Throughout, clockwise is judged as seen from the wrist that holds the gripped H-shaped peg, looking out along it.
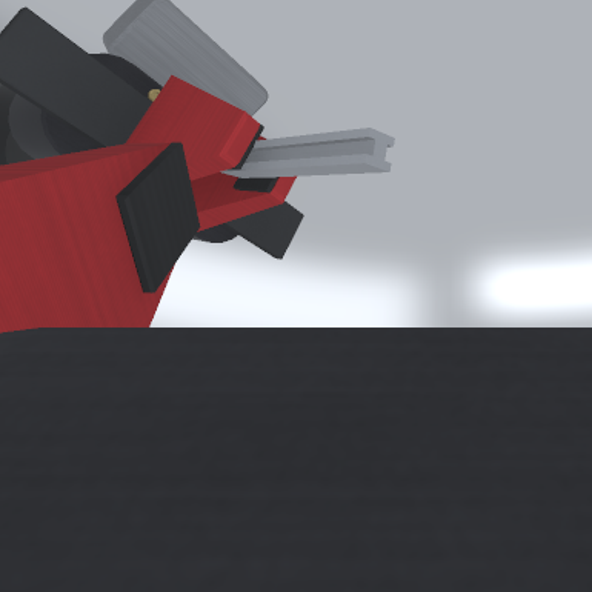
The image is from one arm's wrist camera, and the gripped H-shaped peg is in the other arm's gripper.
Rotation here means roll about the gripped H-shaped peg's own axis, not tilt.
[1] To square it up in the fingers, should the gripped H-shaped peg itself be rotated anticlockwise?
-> yes
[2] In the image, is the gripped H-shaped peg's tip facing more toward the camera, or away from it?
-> toward
